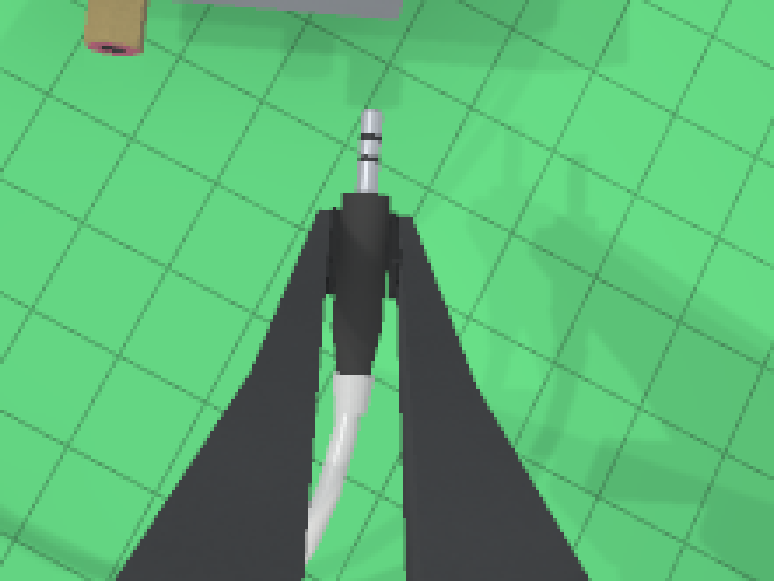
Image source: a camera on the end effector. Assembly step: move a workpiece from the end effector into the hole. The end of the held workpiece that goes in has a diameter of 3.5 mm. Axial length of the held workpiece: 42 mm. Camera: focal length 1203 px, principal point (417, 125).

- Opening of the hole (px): (113, 49)
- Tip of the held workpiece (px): (372, 109)
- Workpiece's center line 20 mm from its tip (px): (363, 232)
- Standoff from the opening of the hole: 8 mm
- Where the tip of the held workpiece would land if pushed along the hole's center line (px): (376, 64)
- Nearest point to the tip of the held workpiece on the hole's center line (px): (107, 94)
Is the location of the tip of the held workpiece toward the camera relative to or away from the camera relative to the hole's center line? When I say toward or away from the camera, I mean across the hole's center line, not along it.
Toward
